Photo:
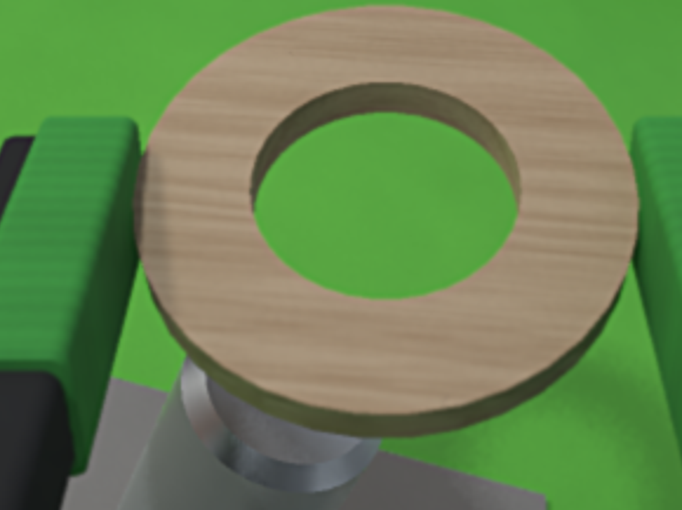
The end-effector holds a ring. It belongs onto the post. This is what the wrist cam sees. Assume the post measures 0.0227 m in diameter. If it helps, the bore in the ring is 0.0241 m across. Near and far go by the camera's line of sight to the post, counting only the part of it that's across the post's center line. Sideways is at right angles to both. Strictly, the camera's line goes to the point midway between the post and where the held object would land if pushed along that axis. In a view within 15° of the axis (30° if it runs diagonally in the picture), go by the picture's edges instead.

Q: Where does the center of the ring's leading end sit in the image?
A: (385, 213)

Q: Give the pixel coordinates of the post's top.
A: (291, 383)

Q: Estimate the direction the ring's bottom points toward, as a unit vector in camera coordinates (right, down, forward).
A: [0.00, 0.67, 0.74]

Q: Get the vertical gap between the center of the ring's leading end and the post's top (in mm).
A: 28.0 mm

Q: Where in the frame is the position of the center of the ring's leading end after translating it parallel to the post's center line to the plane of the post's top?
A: (291, 383)

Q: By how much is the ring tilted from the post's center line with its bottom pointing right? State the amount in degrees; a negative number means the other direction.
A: 16

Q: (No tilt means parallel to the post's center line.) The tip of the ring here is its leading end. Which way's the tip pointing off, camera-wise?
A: Away from the camera.
